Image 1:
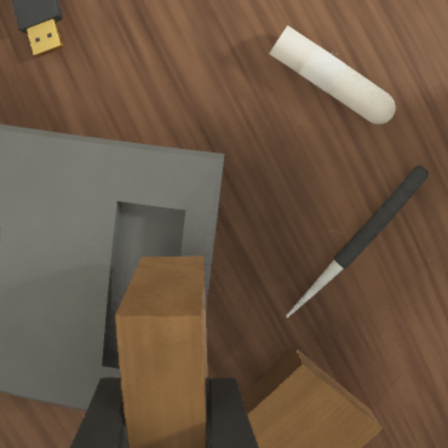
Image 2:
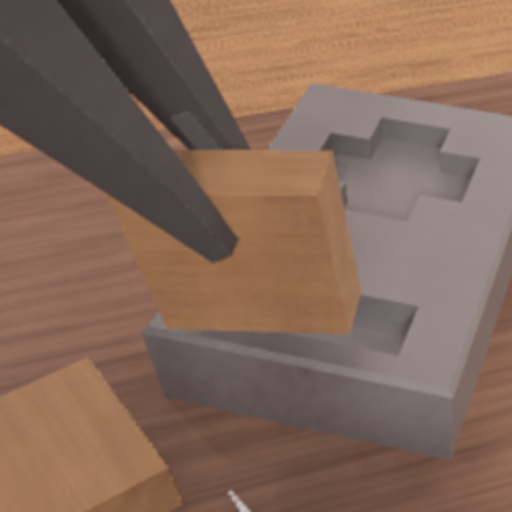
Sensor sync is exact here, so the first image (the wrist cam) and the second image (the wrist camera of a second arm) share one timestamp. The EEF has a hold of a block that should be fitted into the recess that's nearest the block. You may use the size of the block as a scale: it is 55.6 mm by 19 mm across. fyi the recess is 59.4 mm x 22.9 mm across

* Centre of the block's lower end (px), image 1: (176, 337)
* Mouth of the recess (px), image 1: (141, 292)
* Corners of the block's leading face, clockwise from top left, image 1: (141, 256), (203, 255), (208, 408), (152, 408)
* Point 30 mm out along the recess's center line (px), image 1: (128, 318)
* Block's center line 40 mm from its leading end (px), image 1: (167, 403)
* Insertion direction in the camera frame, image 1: [-0.03, 0.12, 0.99]
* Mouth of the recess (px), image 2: (318, 312)
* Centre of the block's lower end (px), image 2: (265, 310)
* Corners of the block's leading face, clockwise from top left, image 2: (186, 287), (361, 290), (349, 334), (167, 329)
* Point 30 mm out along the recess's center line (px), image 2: (308, 235)
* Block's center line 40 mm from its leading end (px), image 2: (228, 196)
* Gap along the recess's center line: 10 mm
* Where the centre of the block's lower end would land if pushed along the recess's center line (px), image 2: (270, 334)
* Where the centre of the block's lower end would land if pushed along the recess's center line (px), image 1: (178, 327)
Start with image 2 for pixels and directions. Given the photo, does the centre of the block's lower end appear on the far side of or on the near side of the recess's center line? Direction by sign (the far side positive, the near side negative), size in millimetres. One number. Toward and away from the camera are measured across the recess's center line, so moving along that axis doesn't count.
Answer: -7
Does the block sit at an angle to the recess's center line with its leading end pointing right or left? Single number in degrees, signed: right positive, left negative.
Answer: 5.1
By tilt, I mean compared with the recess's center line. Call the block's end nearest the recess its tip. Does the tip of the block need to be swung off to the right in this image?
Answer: No.
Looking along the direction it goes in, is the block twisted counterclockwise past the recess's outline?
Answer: Yes.
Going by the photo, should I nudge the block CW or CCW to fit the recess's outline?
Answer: Nudge it 8.0° CW.
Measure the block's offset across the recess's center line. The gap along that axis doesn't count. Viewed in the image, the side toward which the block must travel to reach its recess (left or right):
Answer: Right
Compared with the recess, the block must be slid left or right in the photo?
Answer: Right
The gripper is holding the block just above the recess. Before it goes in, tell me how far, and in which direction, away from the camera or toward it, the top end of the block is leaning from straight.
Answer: 2.2 degrees, away from the camera
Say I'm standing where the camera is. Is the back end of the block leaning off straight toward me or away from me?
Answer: Away
